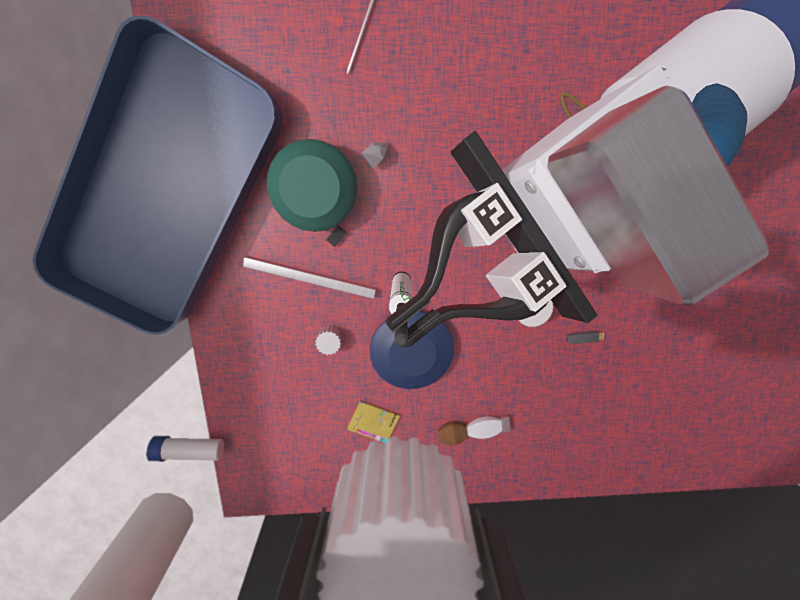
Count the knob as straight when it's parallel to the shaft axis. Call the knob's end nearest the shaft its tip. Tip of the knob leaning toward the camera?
Yes
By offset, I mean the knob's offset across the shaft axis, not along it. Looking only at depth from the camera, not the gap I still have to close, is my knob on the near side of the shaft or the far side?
It's on the far side.
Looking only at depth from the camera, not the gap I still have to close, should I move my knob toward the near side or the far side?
Toward the near side.
